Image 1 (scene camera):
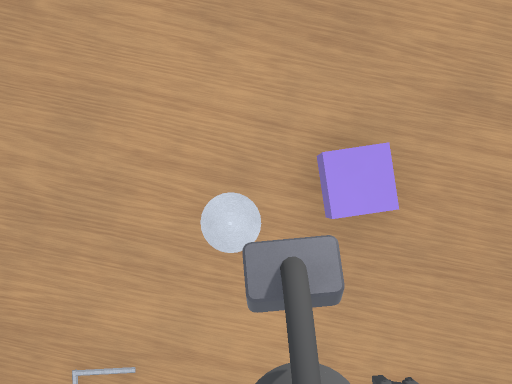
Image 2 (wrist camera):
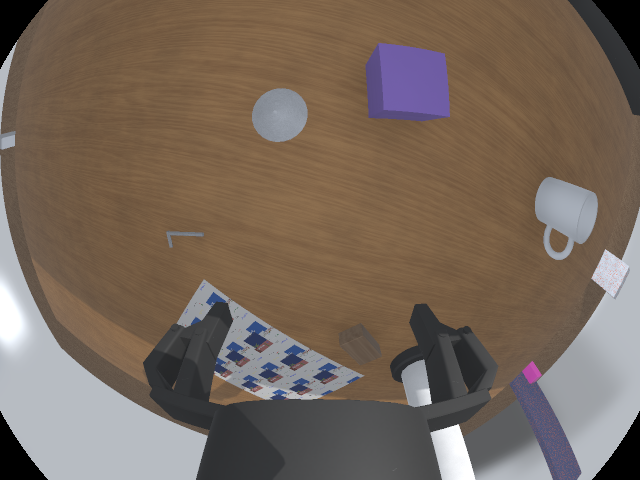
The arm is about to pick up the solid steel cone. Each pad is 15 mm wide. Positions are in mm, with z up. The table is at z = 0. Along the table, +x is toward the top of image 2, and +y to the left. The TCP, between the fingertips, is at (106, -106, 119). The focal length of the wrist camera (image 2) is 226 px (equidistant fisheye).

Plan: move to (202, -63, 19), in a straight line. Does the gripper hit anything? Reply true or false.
false
